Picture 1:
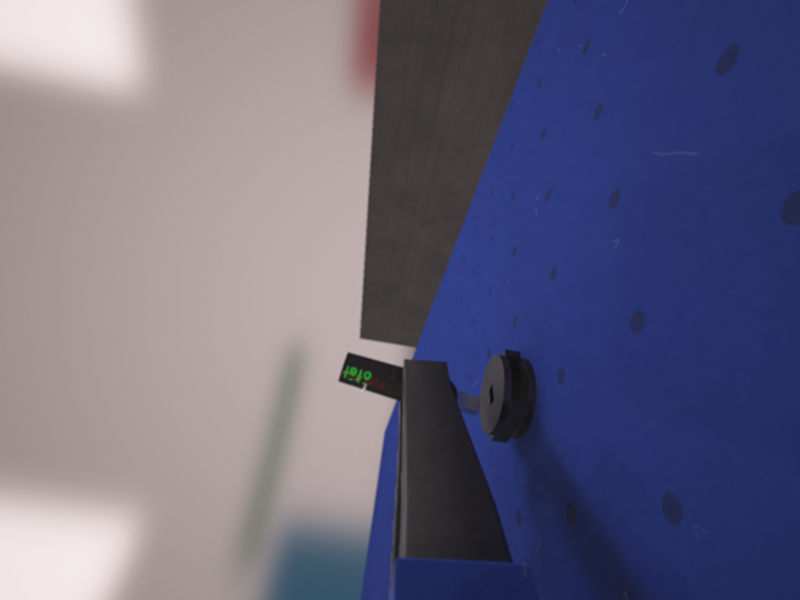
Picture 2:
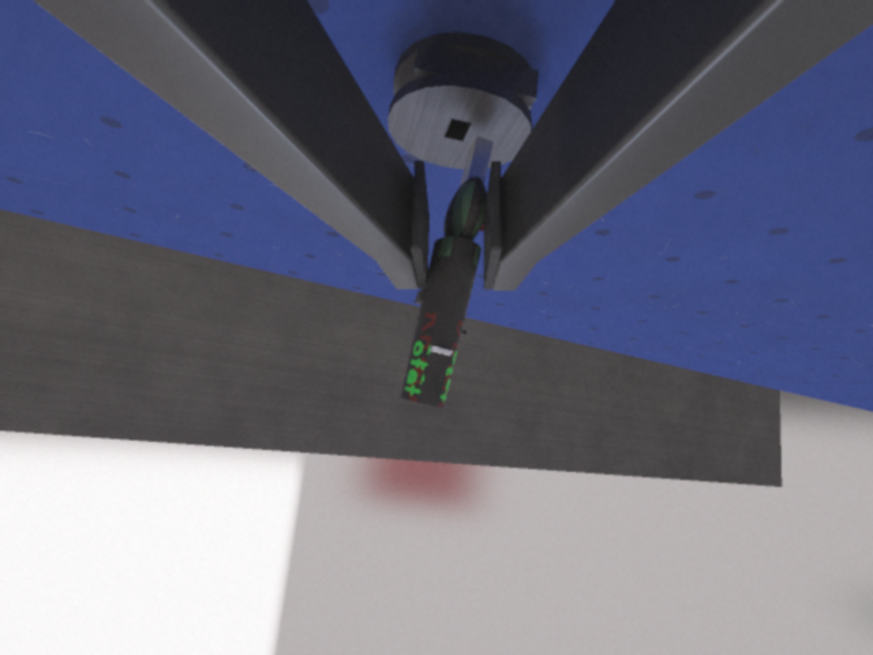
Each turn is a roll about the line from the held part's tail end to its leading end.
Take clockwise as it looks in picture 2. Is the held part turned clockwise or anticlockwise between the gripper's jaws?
clockwise

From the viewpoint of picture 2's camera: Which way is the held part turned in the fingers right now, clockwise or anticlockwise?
clockwise

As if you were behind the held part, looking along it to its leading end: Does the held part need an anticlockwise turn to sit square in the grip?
yes
